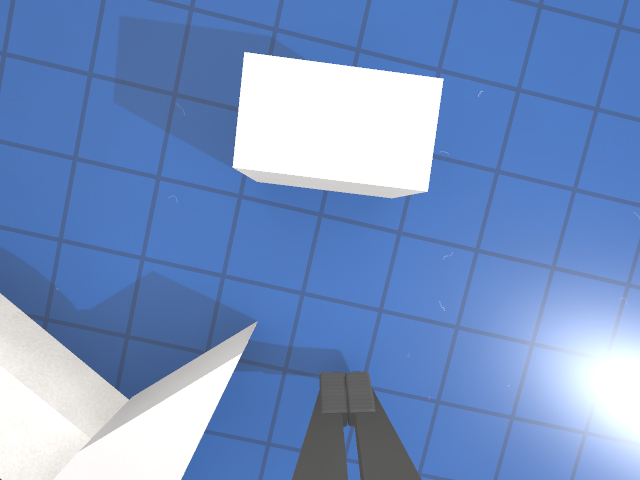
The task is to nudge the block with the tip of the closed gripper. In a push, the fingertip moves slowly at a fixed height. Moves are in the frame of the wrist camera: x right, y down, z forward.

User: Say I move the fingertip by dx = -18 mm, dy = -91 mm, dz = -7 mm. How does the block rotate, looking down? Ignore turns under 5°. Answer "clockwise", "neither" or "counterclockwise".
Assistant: clockwise

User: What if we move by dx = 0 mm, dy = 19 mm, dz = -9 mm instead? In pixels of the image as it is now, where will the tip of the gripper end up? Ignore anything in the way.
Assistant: (345, 451)

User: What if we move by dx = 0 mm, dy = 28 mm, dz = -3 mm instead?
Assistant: (344, 468)

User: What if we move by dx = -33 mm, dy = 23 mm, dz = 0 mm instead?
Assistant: (244, 448)

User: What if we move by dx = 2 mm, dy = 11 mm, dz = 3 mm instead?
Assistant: (350, 406)
